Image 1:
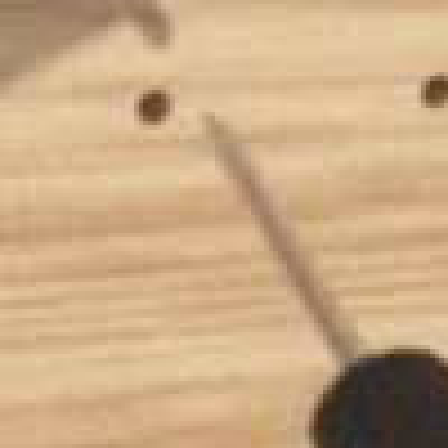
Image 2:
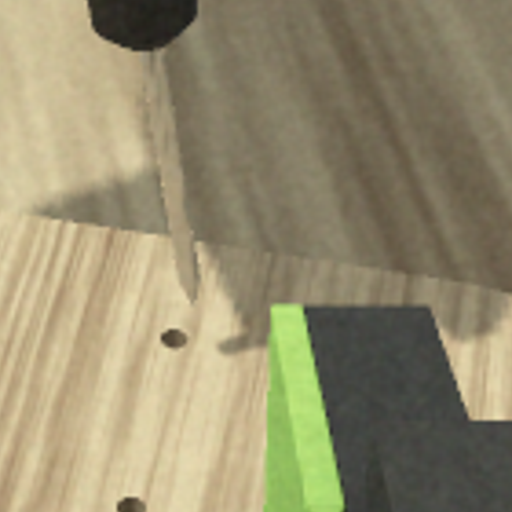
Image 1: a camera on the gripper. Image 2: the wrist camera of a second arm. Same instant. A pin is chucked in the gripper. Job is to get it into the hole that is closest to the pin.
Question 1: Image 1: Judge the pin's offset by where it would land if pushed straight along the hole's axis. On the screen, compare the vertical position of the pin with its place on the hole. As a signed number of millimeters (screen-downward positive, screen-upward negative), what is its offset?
-1.6 mm
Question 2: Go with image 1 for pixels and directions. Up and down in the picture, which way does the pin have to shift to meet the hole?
Down
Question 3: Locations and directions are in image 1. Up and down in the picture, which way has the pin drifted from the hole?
Up
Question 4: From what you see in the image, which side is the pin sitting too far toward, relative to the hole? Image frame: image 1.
The right
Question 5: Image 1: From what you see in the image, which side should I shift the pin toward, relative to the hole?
The left
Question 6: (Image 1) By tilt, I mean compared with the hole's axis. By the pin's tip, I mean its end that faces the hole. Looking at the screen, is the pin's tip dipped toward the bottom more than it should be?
No
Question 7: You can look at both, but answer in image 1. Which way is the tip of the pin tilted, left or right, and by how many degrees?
Right, 3 degrees
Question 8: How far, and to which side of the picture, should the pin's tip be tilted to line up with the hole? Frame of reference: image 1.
3° to the left
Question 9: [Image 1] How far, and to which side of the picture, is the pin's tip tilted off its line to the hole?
3° to the right
